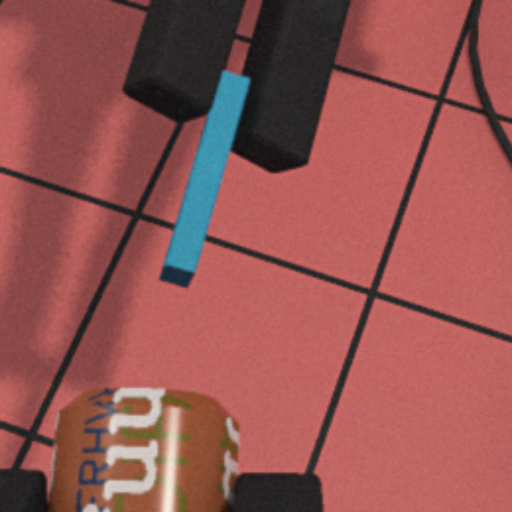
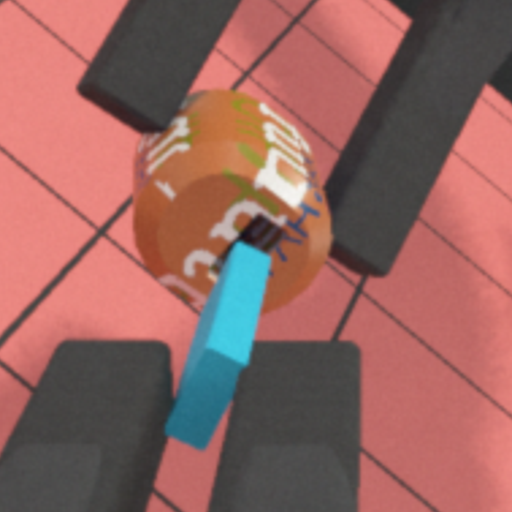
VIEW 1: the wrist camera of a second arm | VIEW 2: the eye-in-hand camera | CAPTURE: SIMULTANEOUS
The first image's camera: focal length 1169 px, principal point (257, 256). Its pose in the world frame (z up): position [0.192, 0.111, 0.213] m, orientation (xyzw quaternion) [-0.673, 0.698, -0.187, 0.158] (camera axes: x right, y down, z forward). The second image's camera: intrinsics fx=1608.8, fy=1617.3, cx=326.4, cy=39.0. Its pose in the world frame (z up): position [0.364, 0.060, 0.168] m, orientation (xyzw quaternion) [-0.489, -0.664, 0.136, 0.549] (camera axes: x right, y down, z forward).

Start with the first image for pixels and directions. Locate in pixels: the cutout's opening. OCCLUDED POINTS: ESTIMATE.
(134, 400)

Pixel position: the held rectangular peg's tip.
(176, 276)

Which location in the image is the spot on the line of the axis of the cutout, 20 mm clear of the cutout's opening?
(147, 228)

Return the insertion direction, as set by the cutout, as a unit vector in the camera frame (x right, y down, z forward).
[-0.04, 0.95, -0.32]

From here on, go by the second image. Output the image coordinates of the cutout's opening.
(247, 253)

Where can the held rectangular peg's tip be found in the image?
(235, 286)

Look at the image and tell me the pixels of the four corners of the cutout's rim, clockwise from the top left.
(258, 212), (289, 234), (236, 293), (205, 272)

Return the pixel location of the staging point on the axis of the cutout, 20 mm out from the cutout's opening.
(263, 361)

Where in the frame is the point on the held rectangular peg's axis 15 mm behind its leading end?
(217, 352)

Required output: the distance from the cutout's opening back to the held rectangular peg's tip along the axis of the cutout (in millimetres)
13.7

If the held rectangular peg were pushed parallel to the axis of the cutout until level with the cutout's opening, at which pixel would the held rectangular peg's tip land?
(227, 218)

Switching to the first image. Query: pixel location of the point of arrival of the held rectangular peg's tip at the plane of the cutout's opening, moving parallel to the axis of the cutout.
(167, 398)

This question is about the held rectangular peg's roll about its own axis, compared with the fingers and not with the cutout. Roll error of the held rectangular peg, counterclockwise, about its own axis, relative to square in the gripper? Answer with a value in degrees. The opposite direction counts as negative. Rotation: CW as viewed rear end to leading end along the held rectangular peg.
-27

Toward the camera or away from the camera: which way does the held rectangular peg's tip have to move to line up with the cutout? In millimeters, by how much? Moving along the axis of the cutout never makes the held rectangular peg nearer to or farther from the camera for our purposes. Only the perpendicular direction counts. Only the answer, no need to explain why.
2.3 mm away

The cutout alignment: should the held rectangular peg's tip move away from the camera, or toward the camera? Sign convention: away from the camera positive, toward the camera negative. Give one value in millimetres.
2.3

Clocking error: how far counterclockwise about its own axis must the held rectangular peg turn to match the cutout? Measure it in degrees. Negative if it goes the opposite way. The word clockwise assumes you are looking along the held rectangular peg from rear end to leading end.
-14

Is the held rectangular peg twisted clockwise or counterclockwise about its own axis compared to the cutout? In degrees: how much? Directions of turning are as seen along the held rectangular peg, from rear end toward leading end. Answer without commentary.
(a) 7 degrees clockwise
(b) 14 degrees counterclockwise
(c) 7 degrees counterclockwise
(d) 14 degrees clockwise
b

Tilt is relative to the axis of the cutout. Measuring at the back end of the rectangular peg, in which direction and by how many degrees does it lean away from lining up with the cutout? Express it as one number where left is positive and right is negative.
-12°

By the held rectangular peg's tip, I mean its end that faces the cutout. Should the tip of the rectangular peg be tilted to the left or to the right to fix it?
The tip should be tilted to the right.

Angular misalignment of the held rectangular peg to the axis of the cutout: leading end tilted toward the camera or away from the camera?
Away

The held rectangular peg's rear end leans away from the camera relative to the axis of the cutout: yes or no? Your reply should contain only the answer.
No

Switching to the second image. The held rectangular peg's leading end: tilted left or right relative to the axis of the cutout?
Right

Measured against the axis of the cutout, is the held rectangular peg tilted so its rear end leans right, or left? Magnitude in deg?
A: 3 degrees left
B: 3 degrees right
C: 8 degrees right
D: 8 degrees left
D

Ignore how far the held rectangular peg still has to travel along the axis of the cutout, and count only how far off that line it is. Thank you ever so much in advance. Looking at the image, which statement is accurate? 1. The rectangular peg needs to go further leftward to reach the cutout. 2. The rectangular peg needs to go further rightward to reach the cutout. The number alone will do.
2
